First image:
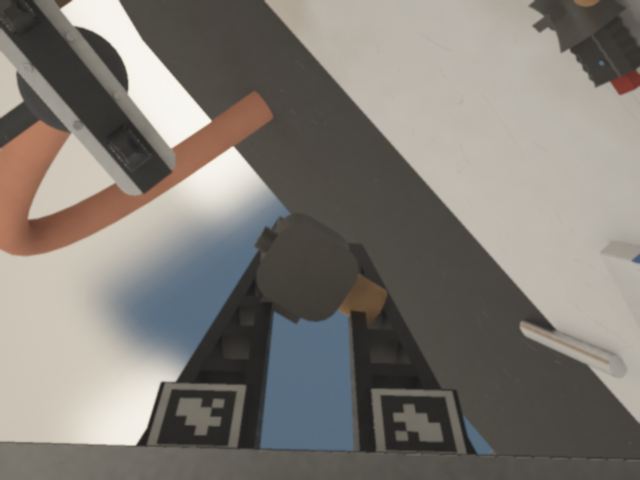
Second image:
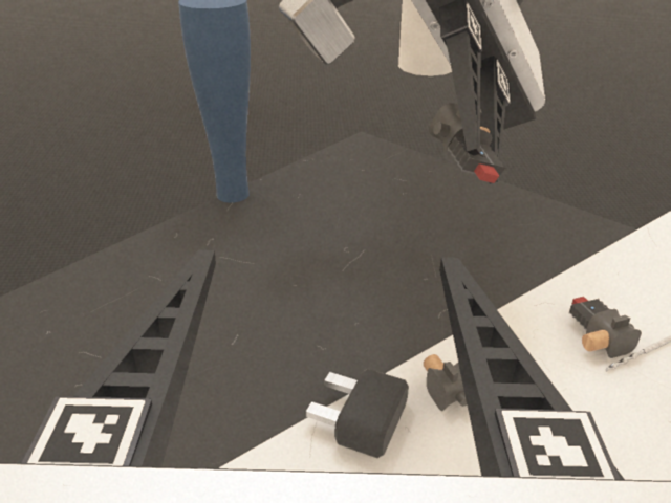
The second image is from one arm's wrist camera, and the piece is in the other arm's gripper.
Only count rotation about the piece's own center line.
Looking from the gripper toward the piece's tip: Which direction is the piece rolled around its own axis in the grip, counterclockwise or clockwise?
Clockwise

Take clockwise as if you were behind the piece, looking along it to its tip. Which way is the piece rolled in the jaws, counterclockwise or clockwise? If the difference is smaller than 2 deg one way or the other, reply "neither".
Clockwise

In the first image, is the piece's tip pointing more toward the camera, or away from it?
Away
